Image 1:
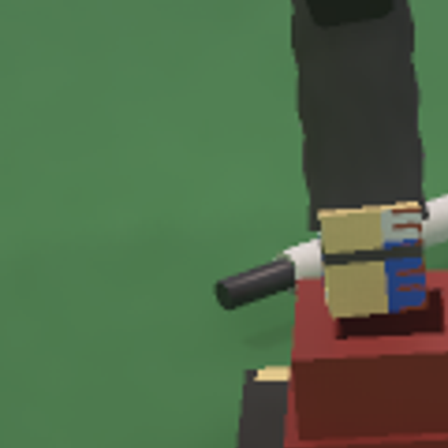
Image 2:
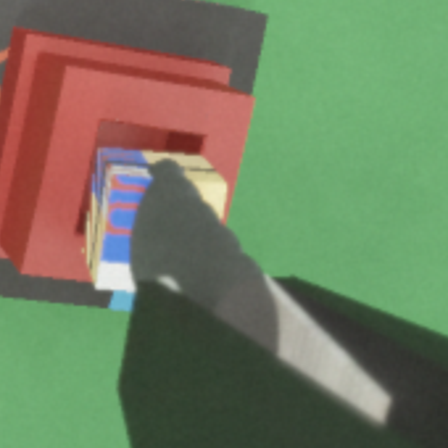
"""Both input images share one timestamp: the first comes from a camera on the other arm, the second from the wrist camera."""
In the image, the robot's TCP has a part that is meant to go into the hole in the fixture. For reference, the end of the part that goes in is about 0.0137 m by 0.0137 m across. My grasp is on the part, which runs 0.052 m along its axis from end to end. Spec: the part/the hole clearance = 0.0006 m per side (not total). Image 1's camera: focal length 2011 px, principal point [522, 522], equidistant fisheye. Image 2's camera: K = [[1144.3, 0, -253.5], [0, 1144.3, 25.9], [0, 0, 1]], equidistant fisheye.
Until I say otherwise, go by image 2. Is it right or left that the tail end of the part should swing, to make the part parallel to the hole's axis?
right
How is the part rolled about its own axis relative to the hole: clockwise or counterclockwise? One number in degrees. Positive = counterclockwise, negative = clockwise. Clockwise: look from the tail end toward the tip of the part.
6
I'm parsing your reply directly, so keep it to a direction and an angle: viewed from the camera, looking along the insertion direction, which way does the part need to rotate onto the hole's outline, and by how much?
clockwise 6°
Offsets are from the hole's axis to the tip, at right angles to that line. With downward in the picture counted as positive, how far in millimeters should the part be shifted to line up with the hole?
-2 mm
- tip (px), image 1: [375, 303]
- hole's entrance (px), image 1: [389, 312]
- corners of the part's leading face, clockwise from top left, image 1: [327, 297], [416, 288], [425, 308], [332, 318]
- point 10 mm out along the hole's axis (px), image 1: [385, 248]
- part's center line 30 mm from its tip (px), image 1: [357, 94]
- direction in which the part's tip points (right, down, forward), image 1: [0.06, 0.94, 0.34]
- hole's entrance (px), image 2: [141, 185]
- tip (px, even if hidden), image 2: [142, 202]
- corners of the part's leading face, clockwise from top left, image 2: [99, 149], [198, 157], [182, 254], [85, 247]
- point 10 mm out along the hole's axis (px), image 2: [170, 206]
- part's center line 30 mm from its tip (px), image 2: [187, 281]
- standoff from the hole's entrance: 2 mm
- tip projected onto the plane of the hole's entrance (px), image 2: [137, 199]
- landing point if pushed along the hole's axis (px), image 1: [376, 312]
